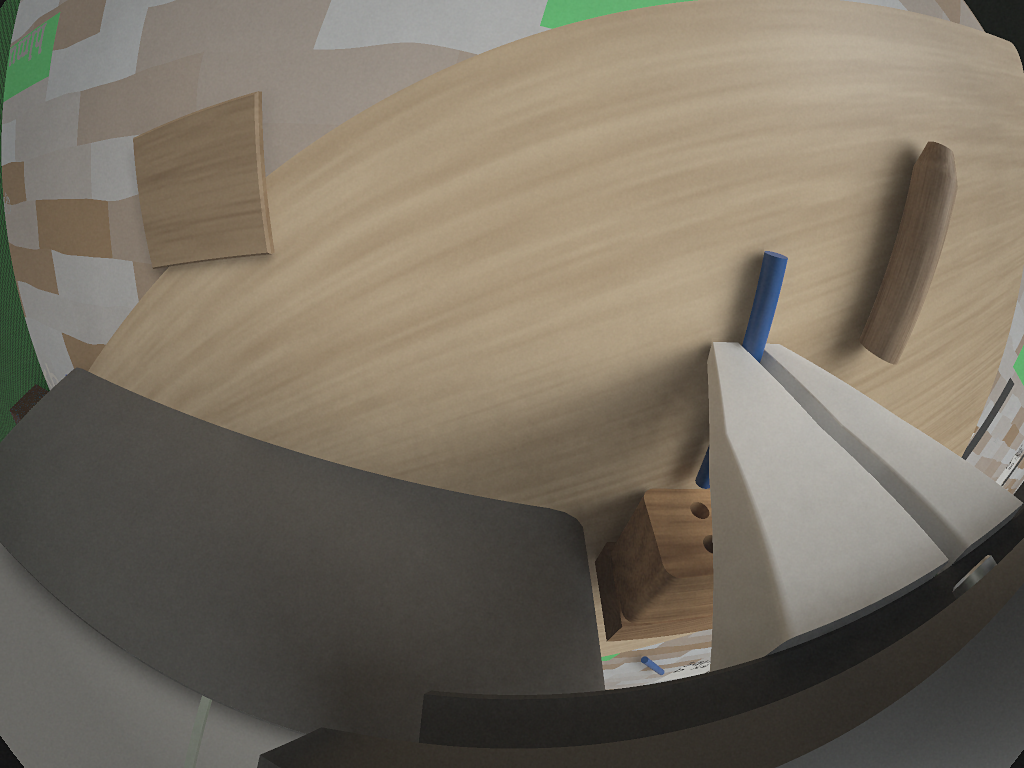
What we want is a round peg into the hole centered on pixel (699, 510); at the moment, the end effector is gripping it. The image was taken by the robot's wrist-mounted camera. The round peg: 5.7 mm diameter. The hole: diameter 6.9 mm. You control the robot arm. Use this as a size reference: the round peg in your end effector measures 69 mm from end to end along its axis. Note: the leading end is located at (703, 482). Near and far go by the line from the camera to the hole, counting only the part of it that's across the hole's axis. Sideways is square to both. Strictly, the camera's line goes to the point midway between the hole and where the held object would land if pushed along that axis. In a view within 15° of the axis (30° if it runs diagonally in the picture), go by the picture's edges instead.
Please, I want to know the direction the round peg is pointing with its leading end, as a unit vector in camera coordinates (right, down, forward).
[0.00, 0.85, 0.53]

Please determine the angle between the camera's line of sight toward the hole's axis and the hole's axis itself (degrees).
49.3

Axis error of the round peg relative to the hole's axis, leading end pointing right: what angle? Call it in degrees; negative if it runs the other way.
6.8

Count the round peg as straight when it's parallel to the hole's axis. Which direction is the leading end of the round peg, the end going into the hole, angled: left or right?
right

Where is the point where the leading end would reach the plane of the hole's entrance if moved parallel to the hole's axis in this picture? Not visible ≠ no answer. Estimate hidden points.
(693, 497)

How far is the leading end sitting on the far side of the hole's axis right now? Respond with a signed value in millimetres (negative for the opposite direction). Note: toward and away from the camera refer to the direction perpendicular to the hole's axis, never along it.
3.2
